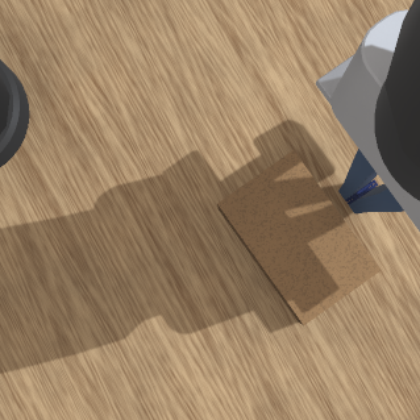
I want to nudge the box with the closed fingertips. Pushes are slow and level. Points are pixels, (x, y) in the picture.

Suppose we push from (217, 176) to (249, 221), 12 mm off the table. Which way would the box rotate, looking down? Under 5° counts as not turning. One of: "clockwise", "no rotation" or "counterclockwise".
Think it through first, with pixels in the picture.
In the picture, it goes mostly down.
The center of mass is at (296, 238).
The push's line passes left of the center of mass.
Pushing down, left of the center of mass, turns it counterclockwise.
Answer: counterclockwise
